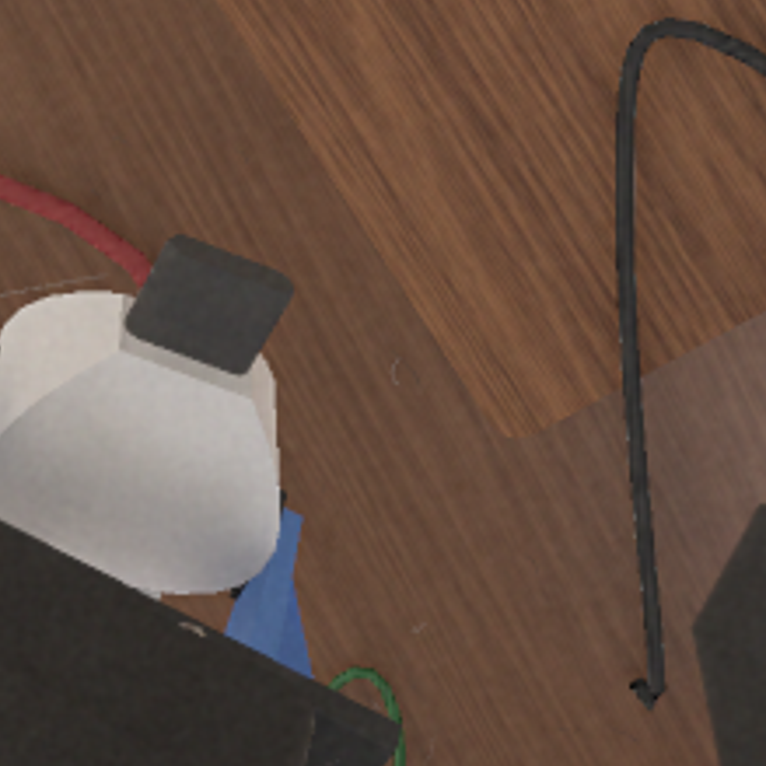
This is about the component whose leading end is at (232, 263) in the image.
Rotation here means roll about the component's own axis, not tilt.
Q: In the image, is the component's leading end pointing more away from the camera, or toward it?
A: Toward
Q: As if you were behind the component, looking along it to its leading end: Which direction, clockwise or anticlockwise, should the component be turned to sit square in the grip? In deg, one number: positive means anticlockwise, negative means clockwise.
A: 12
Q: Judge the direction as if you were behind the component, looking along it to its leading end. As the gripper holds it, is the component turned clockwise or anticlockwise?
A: Clockwise
